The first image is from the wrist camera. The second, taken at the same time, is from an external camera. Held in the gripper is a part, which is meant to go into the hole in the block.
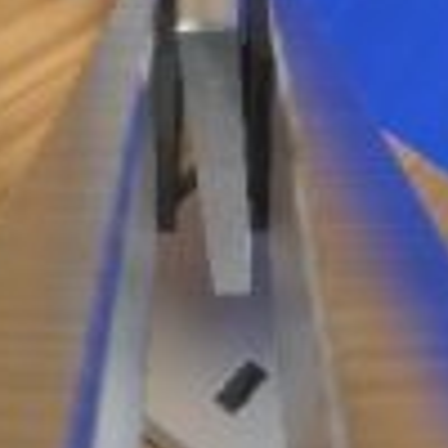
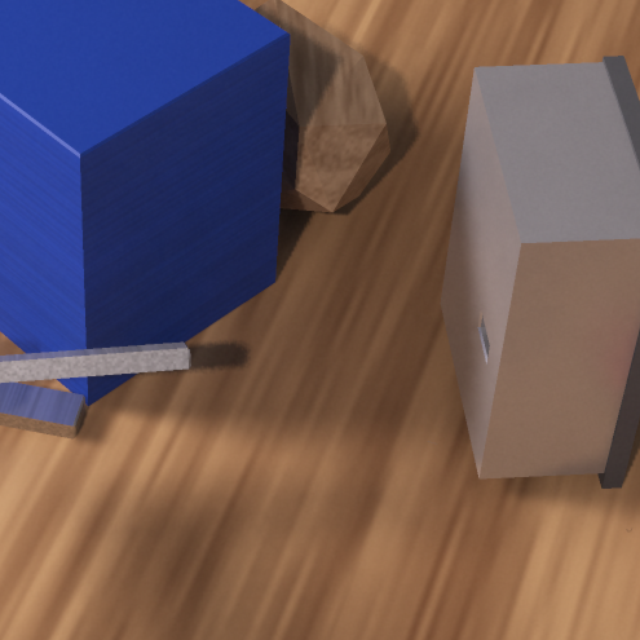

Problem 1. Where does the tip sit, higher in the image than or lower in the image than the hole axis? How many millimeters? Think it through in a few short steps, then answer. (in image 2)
Tip at (188, 355), hole at (483, 336)
Gap along the axis ≈ 72.5 mm
Pushed straight in, it lands at (483, 342)
Its miss has a component of 5.7 px down in the image
Scale that way ≈ 4.07 px/mm
Offset = 5.7 / 4.07 = 1.4 mm
So: lower, 1.4 mm
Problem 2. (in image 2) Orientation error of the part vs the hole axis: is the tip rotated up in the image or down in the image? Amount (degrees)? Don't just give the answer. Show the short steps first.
Tip at (188, 355)
30 mm back along its center line: (66, 364)
If it were straight, that would be at (65, 360)
The difference has a component of 3.7 px down in the image
At about 4.11 px/mm, that's 3.7 / 4.11 = 0.9 mm
Its rear end leans asin(0.9 / 30) = 2° that way, so its tip points up in the image
So: up, 2 degrees
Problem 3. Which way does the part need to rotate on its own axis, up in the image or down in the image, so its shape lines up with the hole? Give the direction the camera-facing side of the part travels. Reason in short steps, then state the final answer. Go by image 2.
Across its tip, its midline runs from (188, 347) to (189, 363)
Matched to the hole, that would run from (188, 349) to (188, 360)
So it's rolled about 39° up in the image
So: down
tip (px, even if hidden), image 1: (232, 256)
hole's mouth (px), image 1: (241, 385)
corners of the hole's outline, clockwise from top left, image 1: (248, 355), (270, 372), (234, 415), (212, 398)
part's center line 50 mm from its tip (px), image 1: (218, 97)
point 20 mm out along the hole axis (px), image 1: (241, 359)
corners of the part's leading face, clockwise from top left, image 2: (186, 344), (190, 349), (191, 365), (187, 360)
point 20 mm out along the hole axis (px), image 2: (402, 340)
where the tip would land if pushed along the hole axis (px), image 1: (233, 381)
